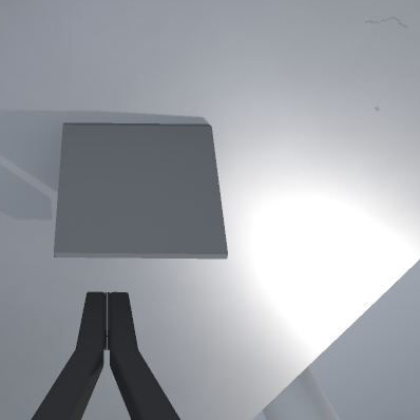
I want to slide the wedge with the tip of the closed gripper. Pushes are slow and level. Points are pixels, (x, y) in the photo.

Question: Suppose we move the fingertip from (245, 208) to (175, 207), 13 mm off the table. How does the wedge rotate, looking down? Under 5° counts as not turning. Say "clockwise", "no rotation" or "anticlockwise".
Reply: clockwise
